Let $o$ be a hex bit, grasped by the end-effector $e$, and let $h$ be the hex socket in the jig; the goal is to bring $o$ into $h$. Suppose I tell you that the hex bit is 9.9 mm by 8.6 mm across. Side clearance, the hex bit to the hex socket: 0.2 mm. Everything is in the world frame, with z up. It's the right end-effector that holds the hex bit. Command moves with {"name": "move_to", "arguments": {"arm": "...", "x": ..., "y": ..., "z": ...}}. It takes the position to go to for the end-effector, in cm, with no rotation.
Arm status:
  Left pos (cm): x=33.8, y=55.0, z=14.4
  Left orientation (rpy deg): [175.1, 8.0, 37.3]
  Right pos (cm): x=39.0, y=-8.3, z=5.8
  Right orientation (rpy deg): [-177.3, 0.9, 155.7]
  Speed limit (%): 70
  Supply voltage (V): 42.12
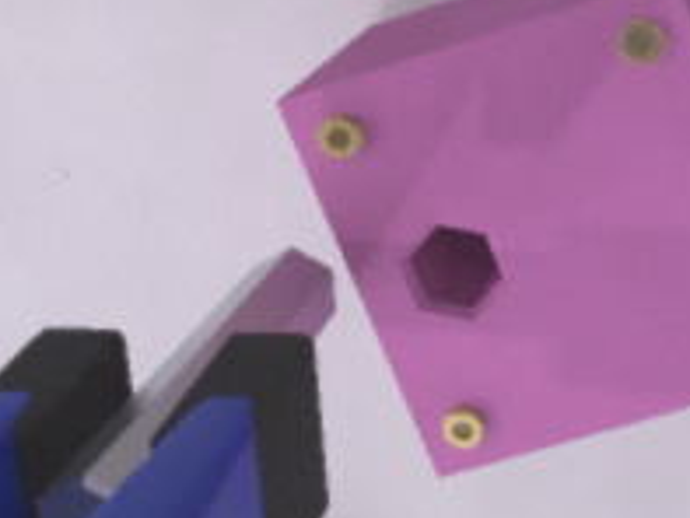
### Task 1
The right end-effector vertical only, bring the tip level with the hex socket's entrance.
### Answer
{"name": "move_to", "arguments": {"arm": "right", "x": 39.0, "y": -8.3, "z": 5.6}}
